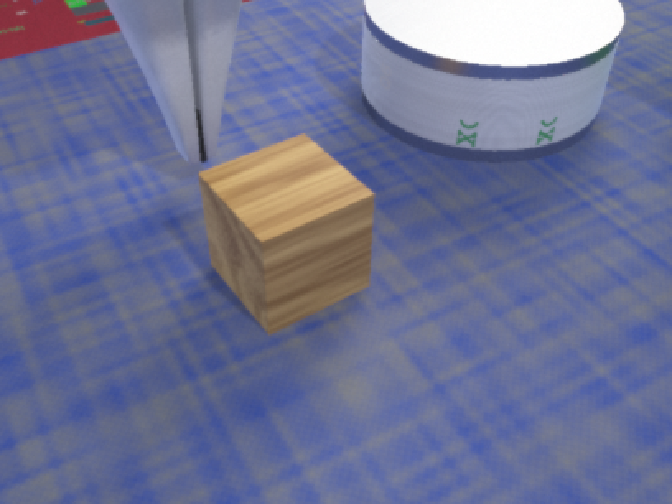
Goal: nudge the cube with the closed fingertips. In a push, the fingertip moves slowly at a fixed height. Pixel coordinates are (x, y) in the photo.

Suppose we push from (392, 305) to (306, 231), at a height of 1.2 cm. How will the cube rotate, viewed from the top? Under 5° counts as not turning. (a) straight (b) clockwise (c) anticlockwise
c
